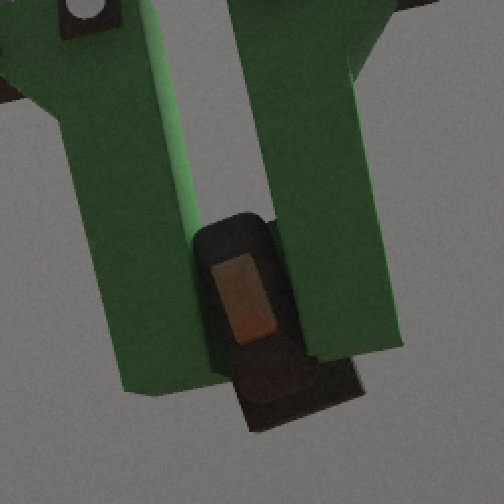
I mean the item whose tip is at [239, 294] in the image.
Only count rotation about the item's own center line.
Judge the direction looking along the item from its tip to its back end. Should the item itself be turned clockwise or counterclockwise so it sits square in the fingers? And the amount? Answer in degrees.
clockwise, 8.2°
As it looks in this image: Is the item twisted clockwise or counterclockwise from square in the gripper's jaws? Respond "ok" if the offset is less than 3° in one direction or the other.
counterclockwise
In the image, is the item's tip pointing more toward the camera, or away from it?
toward
